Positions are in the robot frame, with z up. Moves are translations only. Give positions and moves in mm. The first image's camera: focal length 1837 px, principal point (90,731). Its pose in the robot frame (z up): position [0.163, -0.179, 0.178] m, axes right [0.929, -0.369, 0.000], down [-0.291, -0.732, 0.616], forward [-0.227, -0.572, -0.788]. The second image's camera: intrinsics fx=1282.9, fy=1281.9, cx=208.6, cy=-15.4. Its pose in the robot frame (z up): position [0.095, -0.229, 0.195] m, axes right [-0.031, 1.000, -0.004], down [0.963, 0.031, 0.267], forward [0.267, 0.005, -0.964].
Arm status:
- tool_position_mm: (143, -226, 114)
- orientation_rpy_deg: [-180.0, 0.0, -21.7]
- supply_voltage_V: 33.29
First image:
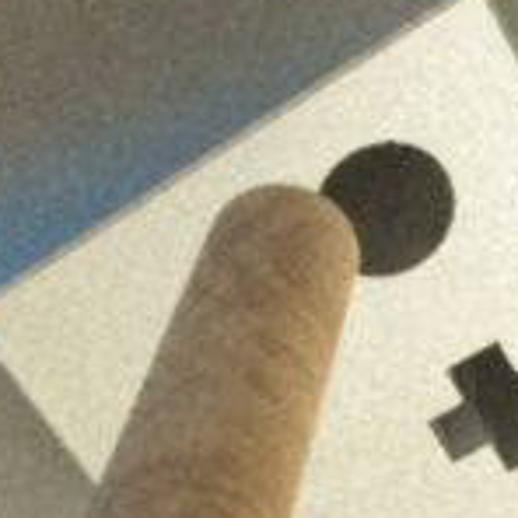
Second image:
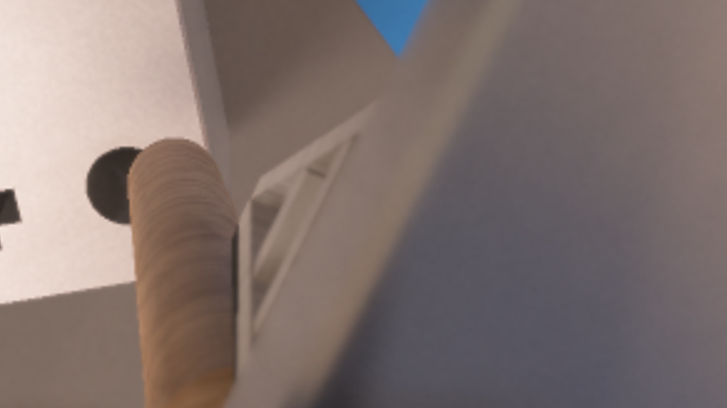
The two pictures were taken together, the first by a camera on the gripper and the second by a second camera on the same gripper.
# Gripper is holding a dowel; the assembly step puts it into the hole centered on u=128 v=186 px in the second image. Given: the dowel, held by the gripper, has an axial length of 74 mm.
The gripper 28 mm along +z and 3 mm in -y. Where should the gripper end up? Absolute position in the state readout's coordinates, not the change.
(143, -229, 142)

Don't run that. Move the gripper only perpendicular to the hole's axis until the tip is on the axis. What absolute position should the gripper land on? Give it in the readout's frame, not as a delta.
(150, -232, 114)
